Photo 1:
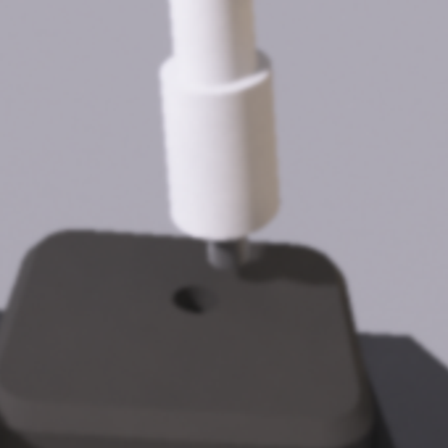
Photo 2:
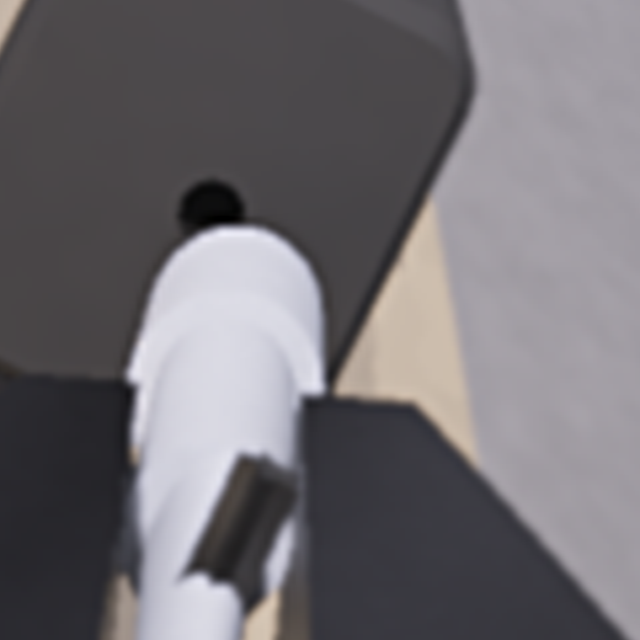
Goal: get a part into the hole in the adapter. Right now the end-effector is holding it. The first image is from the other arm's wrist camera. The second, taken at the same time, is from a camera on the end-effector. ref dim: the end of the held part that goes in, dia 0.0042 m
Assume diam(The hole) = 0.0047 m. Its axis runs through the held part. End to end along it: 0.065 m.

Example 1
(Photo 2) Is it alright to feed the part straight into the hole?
No. Tilt the part's tail end 10° farther from the camera, pivoting on its tip. Shift the part 2 mm left and 4 mm closer to the camera. Then guide it straight in.
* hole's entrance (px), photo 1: (195, 299)
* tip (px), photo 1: (229, 257)
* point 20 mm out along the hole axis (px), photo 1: (213, 102)
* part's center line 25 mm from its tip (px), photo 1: (213, 27)
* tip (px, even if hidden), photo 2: (238, 296)
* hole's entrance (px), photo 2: (211, 213)
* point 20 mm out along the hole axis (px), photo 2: (198, 356)
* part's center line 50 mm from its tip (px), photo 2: (195, 603)
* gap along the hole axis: 2 mm
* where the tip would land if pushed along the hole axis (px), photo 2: (239, 280)
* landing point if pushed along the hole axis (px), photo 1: (227, 279)
